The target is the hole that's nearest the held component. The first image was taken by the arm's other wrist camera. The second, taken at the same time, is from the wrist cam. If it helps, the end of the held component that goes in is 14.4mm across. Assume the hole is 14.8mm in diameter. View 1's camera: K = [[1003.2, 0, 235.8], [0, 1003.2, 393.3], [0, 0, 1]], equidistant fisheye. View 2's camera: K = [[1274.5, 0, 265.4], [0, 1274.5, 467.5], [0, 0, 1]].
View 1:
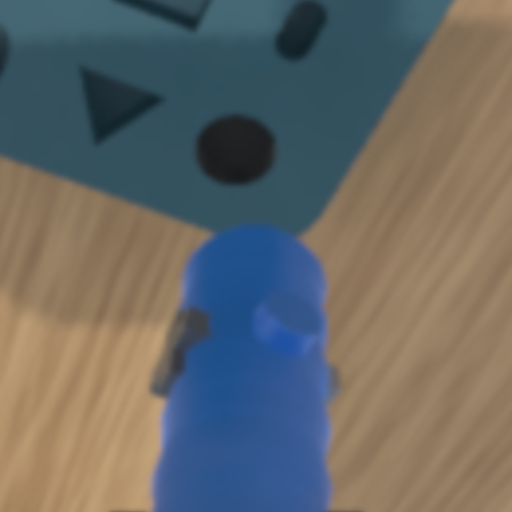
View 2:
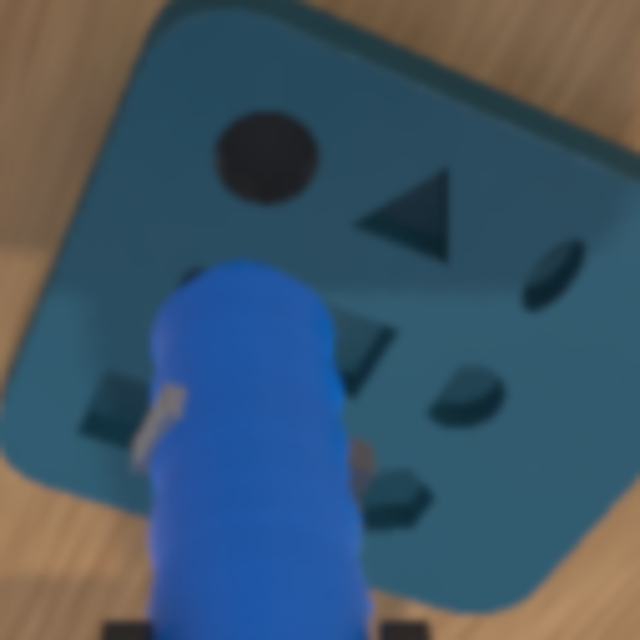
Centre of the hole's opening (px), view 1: (235, 151)
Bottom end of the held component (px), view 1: (255, 261)
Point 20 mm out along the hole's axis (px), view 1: (235, 211)
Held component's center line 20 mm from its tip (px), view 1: (250, 345)
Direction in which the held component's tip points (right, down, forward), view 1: [0.05, -0.67, 0.74]
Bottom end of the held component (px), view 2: (241, 307)
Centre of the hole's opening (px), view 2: (266, 159)
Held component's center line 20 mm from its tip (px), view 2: (247, 420)
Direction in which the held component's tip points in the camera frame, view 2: [-0.05, -0.70, 0.71]
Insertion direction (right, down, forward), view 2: [0.00, -0.69, 0.73]
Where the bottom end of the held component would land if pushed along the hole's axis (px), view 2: (244, 160)
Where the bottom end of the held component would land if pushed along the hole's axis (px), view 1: (252, 150)
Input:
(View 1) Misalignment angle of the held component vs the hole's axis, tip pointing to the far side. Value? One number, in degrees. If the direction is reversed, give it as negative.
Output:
1
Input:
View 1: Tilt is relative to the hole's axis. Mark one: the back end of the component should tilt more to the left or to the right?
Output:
right
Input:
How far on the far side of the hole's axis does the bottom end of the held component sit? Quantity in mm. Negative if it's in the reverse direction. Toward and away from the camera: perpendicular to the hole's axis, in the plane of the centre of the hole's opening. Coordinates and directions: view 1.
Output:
0
